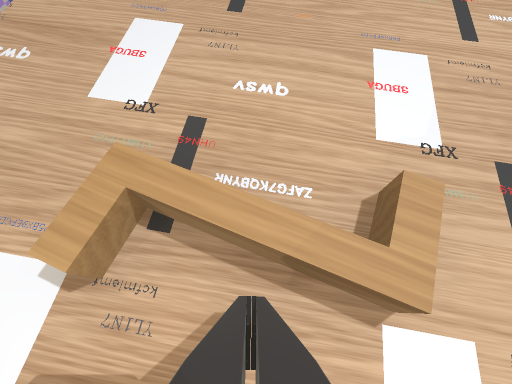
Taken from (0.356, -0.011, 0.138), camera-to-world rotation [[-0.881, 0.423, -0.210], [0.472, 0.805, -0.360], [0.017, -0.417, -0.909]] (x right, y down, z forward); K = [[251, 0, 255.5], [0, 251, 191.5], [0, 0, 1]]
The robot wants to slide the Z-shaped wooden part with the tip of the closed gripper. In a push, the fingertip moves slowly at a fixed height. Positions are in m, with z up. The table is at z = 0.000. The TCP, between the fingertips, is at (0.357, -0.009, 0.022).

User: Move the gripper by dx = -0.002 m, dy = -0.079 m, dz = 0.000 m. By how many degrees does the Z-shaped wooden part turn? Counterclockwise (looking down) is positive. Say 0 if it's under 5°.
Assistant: -16

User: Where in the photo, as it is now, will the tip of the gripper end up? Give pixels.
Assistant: (185, 167)

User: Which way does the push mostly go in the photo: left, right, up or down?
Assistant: up

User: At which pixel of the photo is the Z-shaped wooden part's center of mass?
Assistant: (251, 224)
